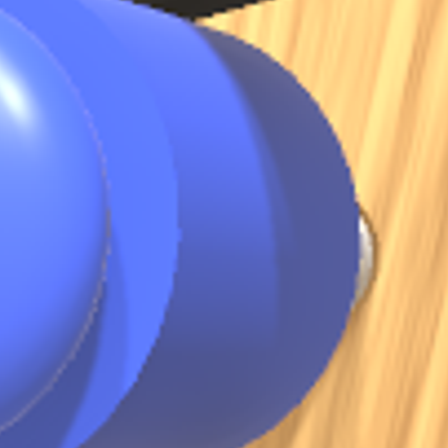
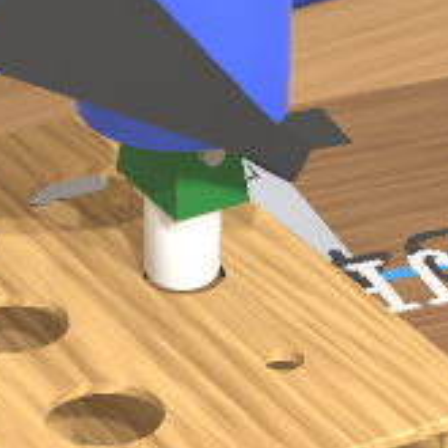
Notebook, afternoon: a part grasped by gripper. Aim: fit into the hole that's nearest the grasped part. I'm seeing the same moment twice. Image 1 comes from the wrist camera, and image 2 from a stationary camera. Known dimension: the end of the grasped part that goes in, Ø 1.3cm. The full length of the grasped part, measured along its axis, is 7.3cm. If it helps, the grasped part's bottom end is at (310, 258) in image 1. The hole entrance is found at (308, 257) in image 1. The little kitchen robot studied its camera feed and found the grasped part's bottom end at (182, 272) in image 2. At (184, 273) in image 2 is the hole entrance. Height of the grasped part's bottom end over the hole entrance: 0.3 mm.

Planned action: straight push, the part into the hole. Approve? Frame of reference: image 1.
Yes. It's lined up and straight, so slide it straight in.
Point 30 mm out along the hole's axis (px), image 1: (159, 253)
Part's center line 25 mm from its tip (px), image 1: (192, 248)
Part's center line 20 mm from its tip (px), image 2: (182, 169)
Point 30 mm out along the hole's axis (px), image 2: (182, 115)
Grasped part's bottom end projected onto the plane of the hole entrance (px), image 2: (182, 274)
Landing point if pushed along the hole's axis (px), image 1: (312, 258)
